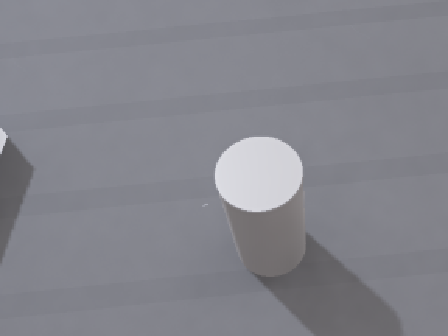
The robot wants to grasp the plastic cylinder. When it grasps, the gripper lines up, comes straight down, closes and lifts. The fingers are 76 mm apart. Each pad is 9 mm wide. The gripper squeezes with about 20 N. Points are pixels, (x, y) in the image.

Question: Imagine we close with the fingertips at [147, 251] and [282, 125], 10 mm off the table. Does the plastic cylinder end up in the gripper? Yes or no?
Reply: No
